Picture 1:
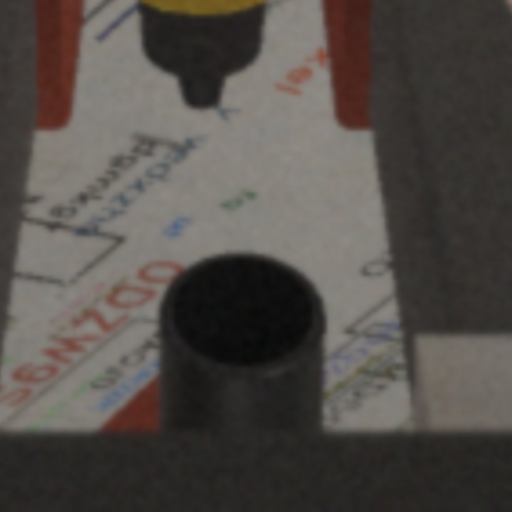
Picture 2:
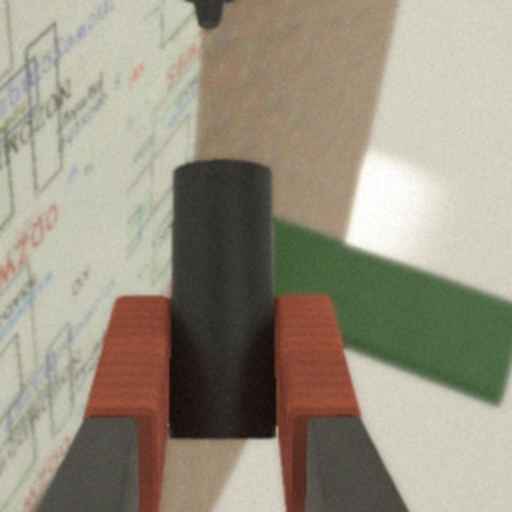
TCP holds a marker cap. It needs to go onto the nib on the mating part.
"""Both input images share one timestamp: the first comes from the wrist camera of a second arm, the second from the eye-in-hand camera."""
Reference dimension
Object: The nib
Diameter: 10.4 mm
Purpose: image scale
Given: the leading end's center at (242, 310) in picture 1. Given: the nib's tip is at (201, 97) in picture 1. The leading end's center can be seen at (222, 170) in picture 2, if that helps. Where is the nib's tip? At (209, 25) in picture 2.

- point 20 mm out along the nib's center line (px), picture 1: (200, 305)
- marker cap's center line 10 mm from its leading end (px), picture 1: (240, 408)
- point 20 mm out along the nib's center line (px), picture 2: (208, 164)
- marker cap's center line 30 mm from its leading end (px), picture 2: (222, 397)
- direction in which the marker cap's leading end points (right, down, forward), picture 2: [0.00, -0.96, 0.28]
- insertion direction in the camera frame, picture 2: [0.00, -0.96, 0.28]
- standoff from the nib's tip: 20 mm
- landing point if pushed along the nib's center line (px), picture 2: (222, 33)
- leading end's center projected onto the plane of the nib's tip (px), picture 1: (245, 99)
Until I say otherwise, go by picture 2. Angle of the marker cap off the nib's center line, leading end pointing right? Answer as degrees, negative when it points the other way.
0.0
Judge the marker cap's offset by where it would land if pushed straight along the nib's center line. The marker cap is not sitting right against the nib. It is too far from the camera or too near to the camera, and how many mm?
Too far from the camera, by 3 mm.
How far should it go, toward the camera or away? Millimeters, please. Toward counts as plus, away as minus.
+3 mm
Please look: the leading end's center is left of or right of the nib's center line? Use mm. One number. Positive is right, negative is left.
2
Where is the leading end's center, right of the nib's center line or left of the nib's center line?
right
